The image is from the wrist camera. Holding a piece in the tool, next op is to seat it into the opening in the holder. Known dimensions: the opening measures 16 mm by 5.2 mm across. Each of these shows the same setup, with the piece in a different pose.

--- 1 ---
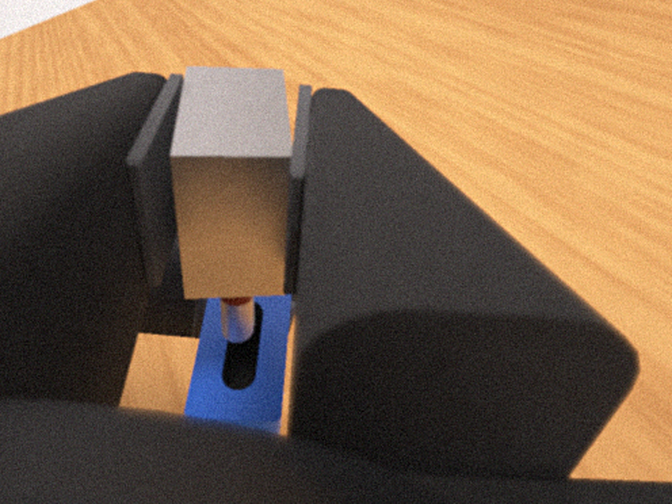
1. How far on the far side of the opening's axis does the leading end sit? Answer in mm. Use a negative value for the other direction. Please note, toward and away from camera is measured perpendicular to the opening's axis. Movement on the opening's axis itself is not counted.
+2
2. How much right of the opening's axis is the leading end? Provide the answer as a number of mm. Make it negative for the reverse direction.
-1
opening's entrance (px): (243, 342)
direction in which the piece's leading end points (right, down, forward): [-0.10, 0.79, 0.60]
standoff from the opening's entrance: 8 mm

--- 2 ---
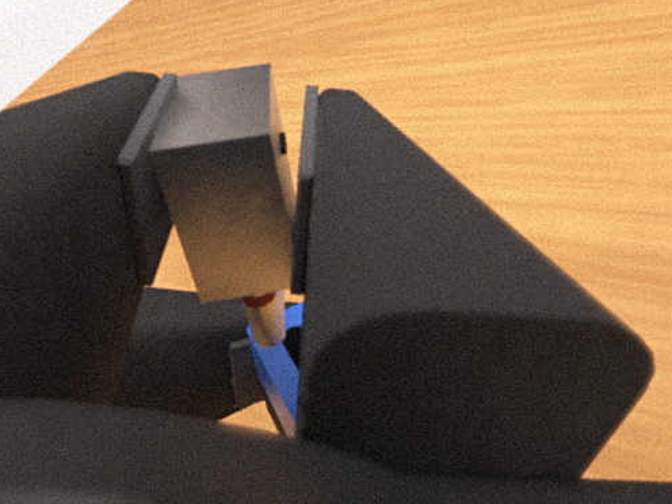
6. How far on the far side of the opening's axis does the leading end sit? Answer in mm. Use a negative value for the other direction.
-2
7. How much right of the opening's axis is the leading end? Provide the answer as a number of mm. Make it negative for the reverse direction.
-5
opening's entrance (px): (308, 358)
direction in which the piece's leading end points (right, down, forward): [0.11, 0.83, 0.54]
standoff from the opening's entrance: 16 mm

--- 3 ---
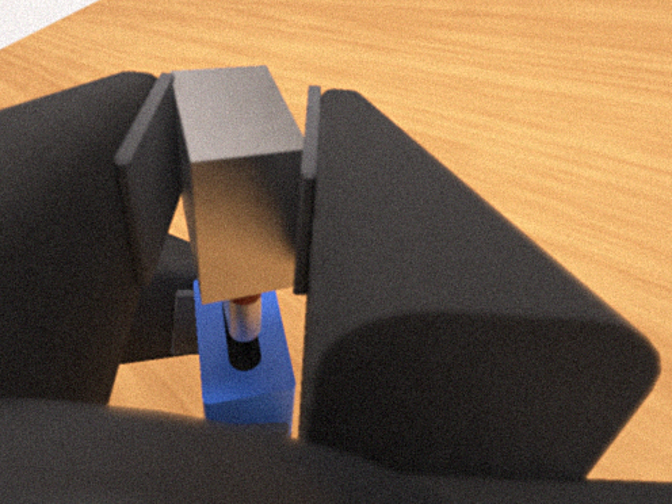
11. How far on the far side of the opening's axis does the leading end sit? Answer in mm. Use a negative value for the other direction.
-2
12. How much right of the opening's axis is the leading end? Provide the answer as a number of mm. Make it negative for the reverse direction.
0
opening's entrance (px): (241, 329)
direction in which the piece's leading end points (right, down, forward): [-0.10, 0.79, 0.60]
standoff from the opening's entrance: 9 mm

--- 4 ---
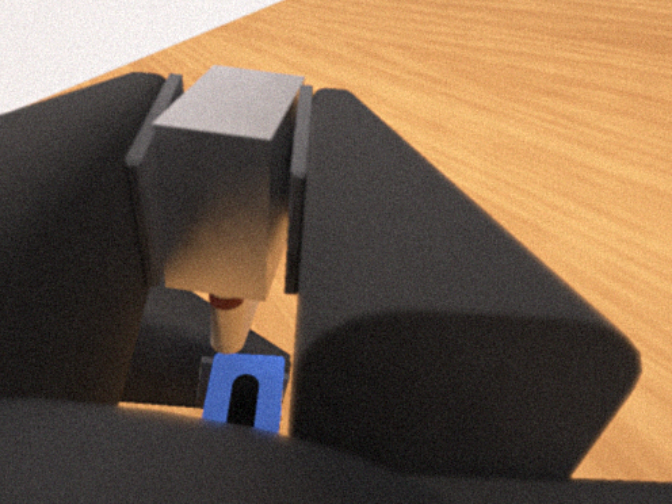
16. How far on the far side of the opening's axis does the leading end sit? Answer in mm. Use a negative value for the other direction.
-3
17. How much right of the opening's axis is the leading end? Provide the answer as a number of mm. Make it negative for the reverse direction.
0
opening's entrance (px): (241, 412)
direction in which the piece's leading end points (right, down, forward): [-0.09, 0.87, 0.49]
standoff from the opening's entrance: 30 mm

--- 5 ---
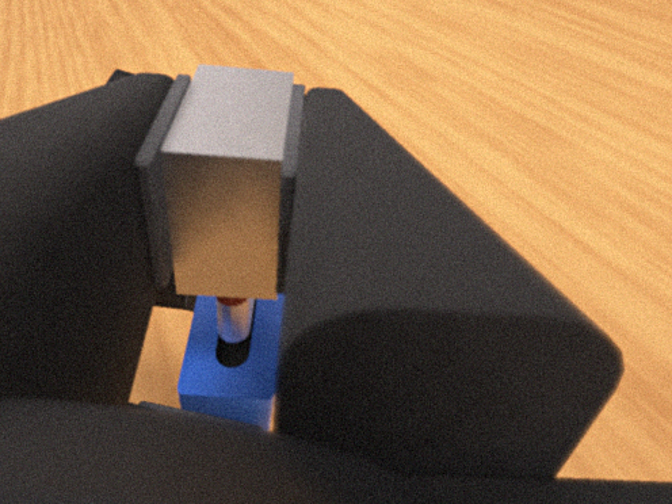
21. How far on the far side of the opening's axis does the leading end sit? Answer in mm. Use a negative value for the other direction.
0
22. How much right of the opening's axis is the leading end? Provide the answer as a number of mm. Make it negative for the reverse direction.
0
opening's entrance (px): (237, 319)
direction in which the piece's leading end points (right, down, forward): [-0.10, 0.79, 0.60]
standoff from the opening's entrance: 5 mm

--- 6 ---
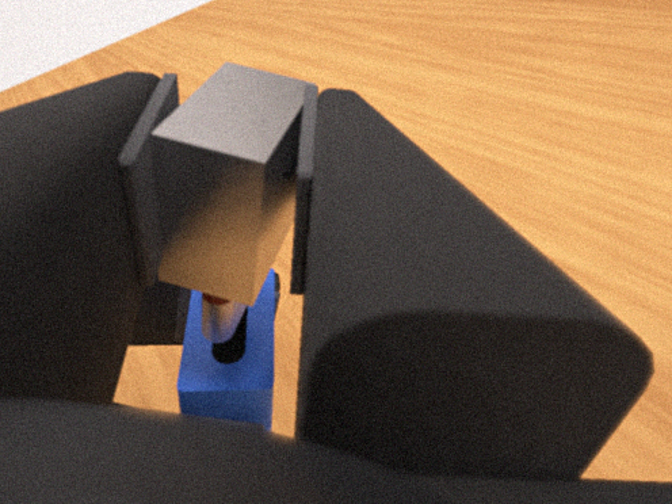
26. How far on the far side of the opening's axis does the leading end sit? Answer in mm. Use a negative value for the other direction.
-3
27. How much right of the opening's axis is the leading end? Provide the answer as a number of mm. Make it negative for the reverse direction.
0
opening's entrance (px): (231, 322)
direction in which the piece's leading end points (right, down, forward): [-0.15, 0.80, 0.58]
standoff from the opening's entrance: 7 mm

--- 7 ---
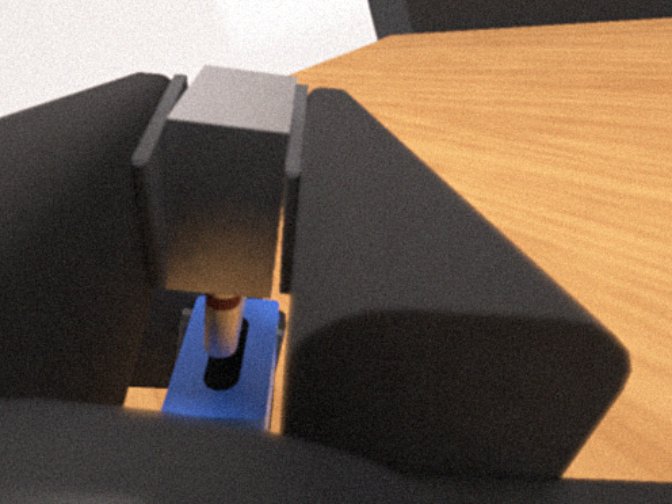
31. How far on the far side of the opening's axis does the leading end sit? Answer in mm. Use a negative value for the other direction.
-2
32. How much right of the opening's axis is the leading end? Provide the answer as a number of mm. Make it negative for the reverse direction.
0
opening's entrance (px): (227, 349)
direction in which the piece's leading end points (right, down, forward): [-0.14, 0.88, 0.44]
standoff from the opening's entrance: 7 mm

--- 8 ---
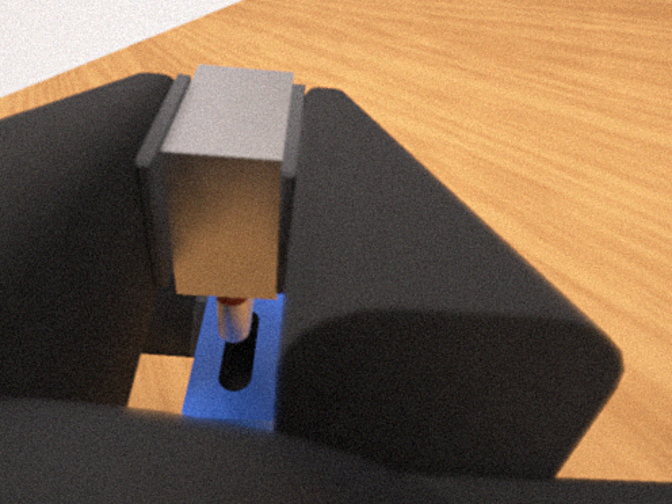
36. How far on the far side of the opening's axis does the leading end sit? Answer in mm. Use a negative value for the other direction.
0
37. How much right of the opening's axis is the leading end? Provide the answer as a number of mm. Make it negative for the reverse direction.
0
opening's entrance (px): (239, 347)
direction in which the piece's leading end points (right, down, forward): [-0.10, 0.79, 0.60]
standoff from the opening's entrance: 11 mm
